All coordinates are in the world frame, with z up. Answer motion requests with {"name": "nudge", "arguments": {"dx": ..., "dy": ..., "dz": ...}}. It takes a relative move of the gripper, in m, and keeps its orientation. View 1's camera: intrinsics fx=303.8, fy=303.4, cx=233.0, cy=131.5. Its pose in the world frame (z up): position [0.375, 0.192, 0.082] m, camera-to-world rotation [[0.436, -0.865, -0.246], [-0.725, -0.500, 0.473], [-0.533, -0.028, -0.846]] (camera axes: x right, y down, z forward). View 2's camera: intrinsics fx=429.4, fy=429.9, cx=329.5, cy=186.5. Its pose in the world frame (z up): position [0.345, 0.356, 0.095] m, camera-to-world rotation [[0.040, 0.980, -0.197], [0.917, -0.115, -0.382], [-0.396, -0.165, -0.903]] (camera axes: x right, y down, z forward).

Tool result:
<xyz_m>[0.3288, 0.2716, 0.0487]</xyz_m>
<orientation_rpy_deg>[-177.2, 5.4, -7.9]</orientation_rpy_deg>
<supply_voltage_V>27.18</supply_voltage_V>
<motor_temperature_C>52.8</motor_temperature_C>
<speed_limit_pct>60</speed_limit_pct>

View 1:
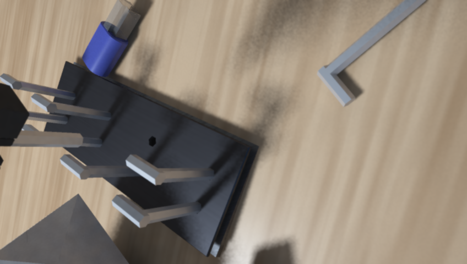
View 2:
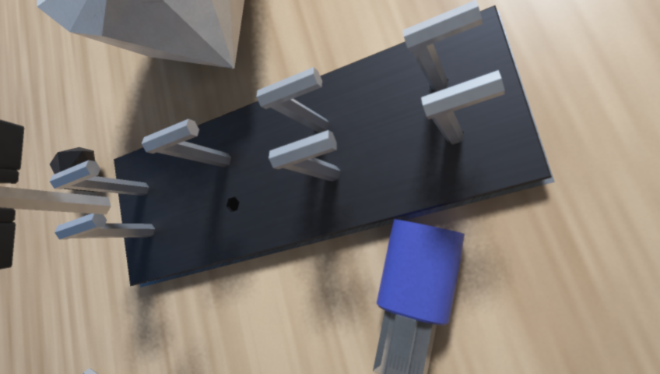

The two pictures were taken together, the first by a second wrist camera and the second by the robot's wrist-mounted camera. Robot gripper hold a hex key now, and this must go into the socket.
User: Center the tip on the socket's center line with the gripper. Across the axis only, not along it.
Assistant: {"name": "nudge", "arguments": {"dx": -0.0017, "dy": 0.0076, "dz": 0.0000}}
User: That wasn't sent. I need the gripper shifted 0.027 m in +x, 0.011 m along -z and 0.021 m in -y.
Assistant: {"name": "nudge", "arguments": {"dx": 0.0270, "dy": -0.0210, "dz": -0.0110}}
